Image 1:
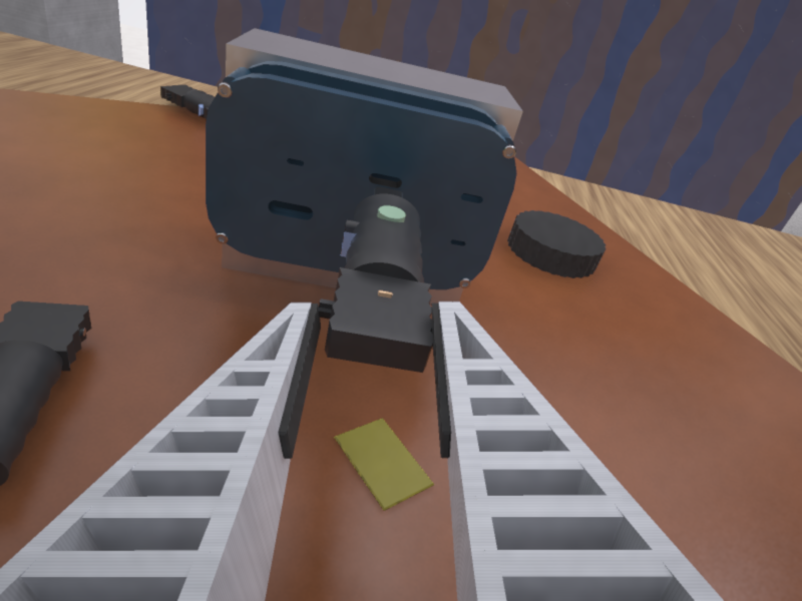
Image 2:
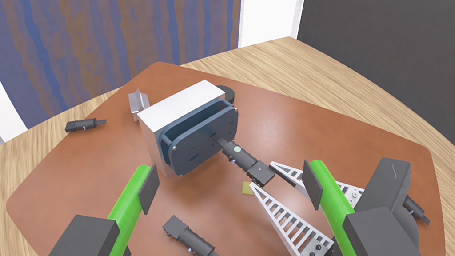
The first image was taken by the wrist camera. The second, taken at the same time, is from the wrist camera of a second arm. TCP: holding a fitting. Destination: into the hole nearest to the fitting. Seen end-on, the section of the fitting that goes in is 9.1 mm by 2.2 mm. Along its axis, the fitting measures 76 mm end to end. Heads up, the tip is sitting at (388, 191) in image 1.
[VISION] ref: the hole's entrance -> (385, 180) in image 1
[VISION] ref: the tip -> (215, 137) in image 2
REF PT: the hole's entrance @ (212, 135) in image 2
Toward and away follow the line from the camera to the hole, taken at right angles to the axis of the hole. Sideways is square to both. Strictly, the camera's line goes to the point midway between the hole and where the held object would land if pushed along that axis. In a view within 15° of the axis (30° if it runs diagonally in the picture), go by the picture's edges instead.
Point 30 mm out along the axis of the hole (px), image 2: (232, 150)
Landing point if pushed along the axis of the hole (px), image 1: (388, 188)
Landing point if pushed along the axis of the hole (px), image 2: (214, 135)
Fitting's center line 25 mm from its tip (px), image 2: (231, 150)
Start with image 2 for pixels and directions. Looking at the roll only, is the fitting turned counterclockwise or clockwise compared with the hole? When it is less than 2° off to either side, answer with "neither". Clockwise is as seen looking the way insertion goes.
neither
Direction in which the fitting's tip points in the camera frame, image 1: [0.00, -0.56, 0.83]
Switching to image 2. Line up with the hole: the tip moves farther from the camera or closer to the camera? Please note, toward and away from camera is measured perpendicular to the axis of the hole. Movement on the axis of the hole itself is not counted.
Closer
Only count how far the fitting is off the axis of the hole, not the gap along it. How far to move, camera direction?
3 mm toward the camera.
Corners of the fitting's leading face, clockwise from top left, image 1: (375, 186), (402, 191), (401, 197), (374, 192)
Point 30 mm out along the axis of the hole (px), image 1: (382, 223)
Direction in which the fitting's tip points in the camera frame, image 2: [-0.70, -0.53, 0.49]
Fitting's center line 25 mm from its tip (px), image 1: (386, 228)
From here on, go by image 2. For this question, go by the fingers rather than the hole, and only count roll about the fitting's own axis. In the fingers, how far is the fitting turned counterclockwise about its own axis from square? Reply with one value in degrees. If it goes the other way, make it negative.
-13
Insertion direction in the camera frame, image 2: [-0.70, -0.53, 0.49]
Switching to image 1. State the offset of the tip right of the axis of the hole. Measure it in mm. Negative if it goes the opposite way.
1
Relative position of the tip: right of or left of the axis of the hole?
Right
